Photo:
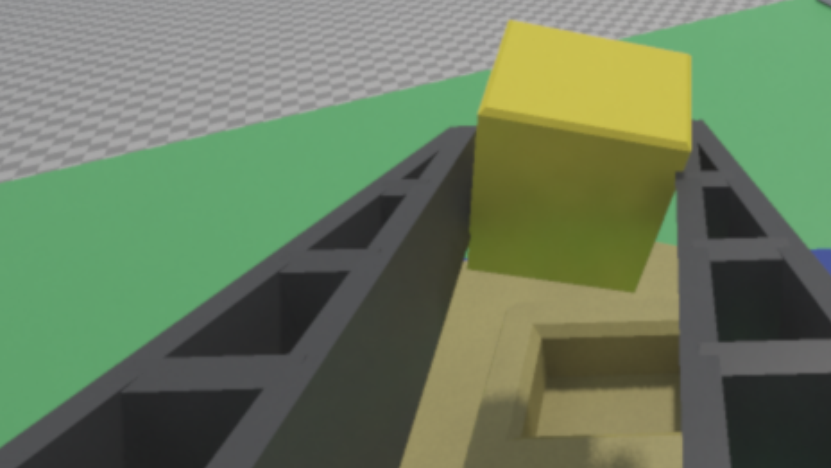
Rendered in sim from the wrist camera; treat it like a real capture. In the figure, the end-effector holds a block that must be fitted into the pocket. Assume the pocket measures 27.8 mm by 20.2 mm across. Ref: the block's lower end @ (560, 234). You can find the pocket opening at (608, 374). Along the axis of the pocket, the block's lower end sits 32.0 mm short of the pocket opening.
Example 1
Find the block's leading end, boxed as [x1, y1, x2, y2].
[472, 182, 635, 290]

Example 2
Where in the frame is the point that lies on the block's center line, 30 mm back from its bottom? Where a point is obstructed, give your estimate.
(589, 104)

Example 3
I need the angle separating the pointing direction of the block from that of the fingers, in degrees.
74 degrees

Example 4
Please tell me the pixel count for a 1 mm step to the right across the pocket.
5.7

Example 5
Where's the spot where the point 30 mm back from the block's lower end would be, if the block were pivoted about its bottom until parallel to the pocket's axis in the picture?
(539, 62)

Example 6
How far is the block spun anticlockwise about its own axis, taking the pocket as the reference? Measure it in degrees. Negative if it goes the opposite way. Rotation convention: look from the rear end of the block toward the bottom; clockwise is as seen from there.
0

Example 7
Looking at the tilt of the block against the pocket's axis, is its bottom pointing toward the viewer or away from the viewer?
Away

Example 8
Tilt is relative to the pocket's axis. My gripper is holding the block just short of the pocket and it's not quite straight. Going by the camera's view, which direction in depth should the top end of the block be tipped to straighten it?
Away from the camera
